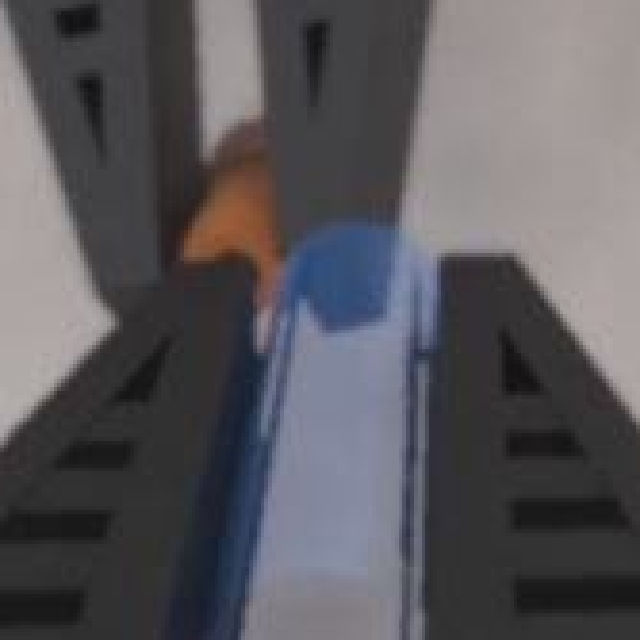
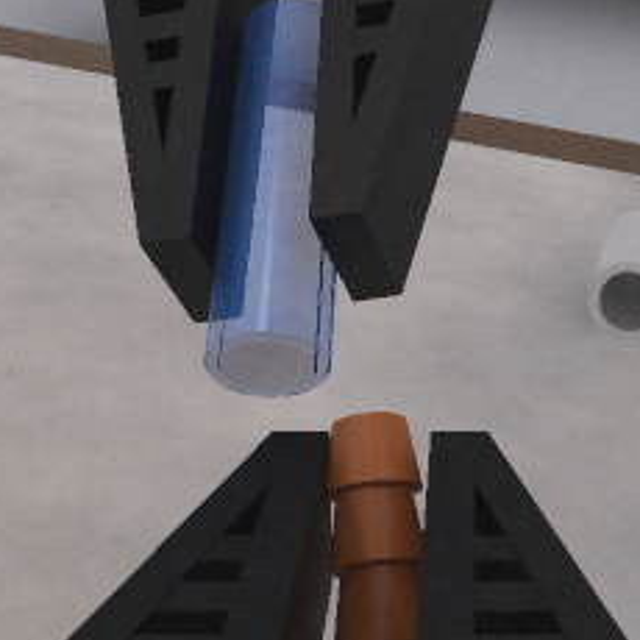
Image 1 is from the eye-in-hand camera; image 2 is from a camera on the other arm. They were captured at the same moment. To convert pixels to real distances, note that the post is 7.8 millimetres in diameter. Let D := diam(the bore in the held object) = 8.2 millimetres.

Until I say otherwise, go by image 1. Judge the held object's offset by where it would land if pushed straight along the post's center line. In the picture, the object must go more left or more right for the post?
More left
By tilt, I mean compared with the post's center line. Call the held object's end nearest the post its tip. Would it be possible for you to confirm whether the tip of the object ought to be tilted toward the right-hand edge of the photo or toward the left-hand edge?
It ought to be tilted toward the left-hand edge.
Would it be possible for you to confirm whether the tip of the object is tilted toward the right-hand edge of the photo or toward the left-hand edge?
It is tilted toward the right-hand edge.
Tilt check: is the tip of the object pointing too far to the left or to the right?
right
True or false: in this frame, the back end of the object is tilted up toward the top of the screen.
False
